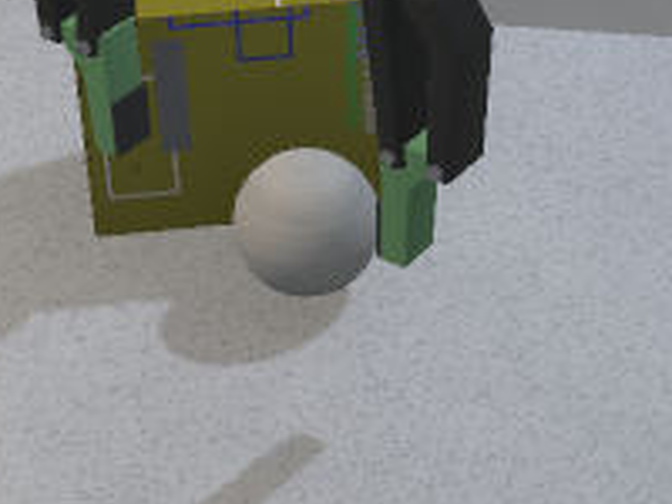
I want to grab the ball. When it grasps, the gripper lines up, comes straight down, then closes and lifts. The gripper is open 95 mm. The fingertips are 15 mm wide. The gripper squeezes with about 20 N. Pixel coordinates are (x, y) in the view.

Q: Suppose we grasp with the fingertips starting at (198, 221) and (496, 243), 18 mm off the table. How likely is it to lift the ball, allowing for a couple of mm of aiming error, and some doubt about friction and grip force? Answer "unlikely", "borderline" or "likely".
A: likely
